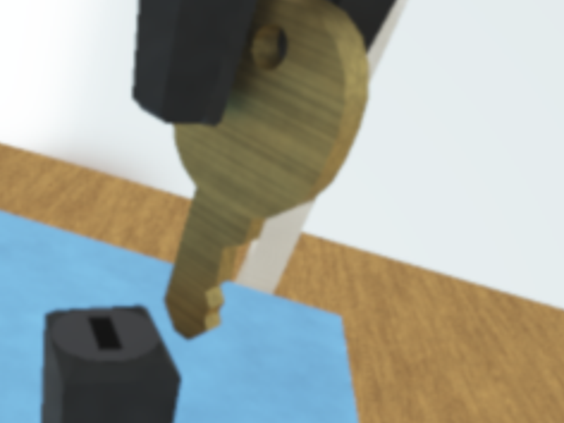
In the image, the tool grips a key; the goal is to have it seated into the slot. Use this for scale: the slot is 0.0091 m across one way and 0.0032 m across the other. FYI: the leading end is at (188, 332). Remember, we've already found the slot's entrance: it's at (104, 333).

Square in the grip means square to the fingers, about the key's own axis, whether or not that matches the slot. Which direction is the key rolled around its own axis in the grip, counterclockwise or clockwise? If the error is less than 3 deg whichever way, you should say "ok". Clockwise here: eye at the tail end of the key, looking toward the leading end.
counterclockwise

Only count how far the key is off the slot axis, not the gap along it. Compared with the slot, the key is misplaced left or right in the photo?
Right

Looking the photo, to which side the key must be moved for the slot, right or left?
Left

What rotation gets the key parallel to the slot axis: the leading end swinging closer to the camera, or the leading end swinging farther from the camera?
closer

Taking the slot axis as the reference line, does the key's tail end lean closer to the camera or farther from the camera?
closer

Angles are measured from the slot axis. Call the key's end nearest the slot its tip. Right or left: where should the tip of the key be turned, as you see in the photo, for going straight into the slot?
right

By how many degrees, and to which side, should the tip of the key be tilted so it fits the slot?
6° to the right

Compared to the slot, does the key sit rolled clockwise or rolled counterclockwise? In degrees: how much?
counterclockwise, 32 deg

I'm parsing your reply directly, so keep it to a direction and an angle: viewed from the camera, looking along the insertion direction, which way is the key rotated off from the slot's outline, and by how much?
counterclockwise 32°

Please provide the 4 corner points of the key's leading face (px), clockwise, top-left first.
(173, 330), (188, 324), (202, 334), (187, 341)

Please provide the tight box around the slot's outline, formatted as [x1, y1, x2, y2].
[87, 316, 123, 351]

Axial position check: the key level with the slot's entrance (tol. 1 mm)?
yes

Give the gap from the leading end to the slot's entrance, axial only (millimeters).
1 mm

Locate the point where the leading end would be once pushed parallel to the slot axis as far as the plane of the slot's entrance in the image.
(187, 338)
